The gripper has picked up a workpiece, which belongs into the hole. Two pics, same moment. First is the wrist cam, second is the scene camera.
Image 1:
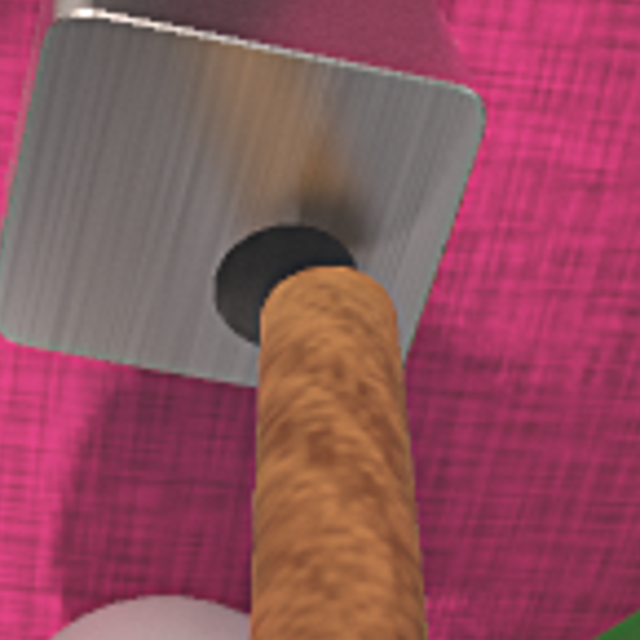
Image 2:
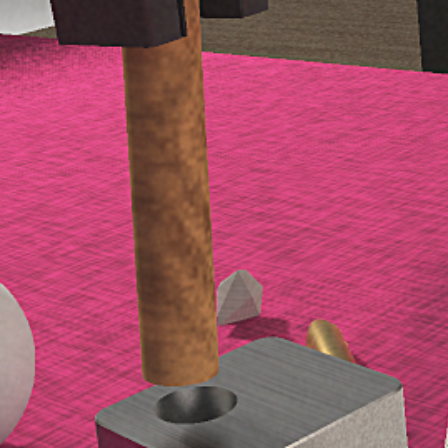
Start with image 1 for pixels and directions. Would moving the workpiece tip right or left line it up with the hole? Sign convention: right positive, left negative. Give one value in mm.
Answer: -3.7

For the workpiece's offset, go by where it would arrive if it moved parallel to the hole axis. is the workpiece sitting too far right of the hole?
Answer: yes
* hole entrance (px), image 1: (286, 288)
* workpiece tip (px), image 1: (328, 325)
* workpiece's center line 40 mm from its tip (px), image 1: (337, 594)
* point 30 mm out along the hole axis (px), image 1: (313, 464)
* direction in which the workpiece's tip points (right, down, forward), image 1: [0.08, -0.38, 0.92]
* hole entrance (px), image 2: (195, 404)
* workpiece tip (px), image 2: (180, 372)
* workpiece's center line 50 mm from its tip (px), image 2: (164, 101)
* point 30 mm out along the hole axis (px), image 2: (177, 251)
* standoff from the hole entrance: 8.0 mm
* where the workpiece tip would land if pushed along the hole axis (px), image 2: (185, 413)
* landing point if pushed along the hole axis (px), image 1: (321, 283)

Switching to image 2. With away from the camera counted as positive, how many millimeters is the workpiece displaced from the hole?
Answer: -3.1 mm

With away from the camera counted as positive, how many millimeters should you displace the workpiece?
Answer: 3.1 mm
